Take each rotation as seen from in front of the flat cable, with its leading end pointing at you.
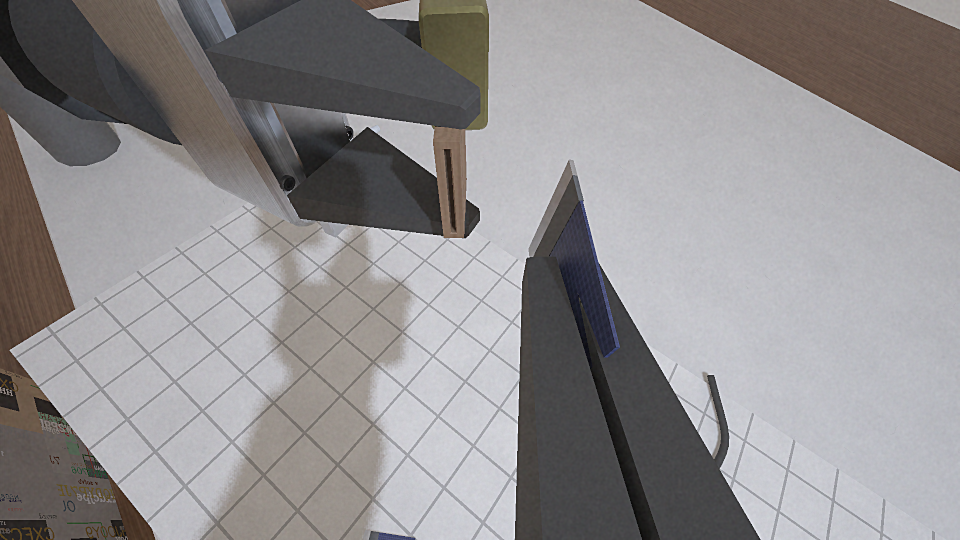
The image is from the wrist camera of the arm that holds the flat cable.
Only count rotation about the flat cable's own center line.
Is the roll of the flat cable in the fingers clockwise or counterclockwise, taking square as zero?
counterclockwise
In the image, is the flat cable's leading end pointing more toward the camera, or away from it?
away
